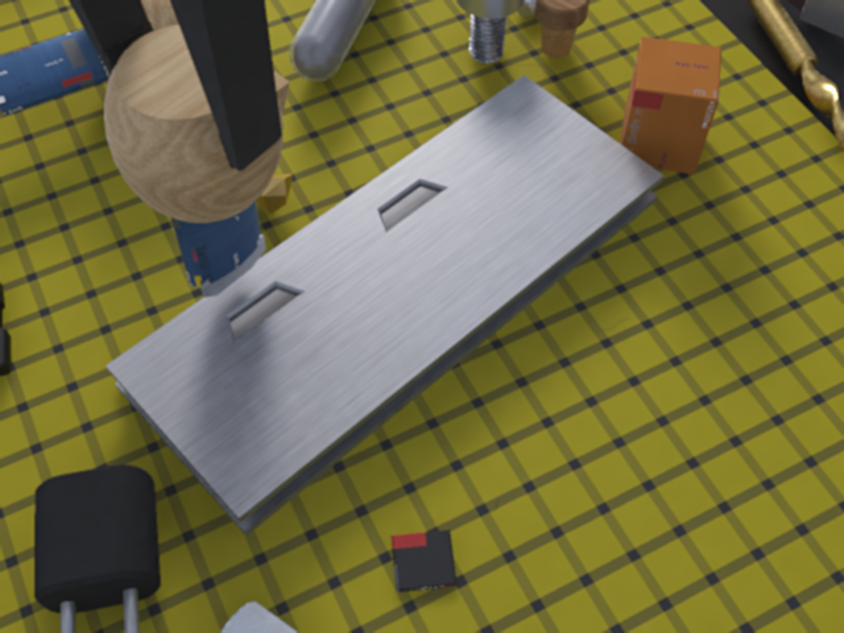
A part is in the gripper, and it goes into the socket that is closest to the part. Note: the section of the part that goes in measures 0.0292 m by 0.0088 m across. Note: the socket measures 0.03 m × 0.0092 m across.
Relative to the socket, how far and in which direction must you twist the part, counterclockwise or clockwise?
Twist it 5° clockwise.
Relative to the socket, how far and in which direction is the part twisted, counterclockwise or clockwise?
It's twisted 5° counterclockwise.
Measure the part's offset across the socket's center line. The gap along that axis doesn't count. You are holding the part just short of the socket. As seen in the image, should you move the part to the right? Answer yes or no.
Yes
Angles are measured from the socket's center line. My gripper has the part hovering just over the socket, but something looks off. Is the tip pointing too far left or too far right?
Too far left.
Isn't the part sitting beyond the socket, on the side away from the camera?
Yes
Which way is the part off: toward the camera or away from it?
Away from the camera, 12.7 mm.
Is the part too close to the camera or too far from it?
Too far
